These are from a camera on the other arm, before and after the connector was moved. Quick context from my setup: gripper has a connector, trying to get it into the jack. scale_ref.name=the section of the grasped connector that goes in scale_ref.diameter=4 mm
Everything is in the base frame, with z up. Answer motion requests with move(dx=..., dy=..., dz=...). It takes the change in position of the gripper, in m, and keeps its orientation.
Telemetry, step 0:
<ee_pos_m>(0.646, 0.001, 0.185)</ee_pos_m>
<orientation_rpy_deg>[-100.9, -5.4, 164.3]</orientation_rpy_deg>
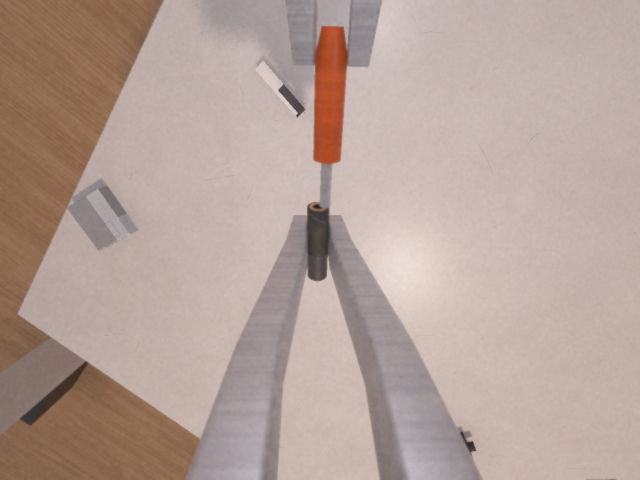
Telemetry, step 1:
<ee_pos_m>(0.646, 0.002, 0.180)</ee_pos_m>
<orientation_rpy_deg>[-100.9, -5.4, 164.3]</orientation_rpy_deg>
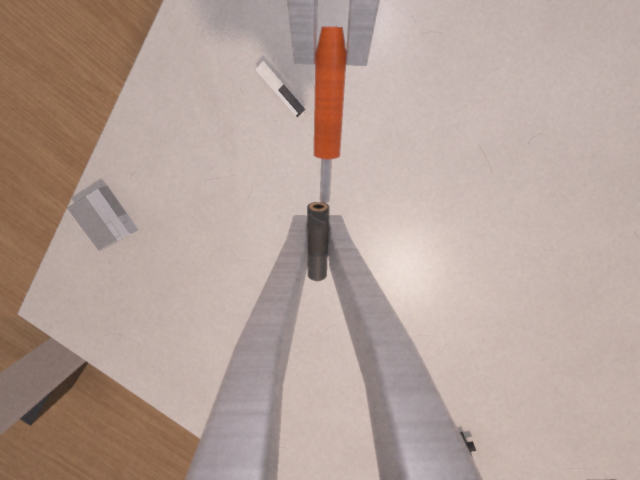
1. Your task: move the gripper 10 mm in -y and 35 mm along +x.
move(dx=0.035, dy=-0.010, dz=0.000)
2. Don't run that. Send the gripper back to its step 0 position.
move(dx=0.000, dy=-0.001, dz=0.005)
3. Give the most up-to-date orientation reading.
[-100.9, -5.4, 164.3]
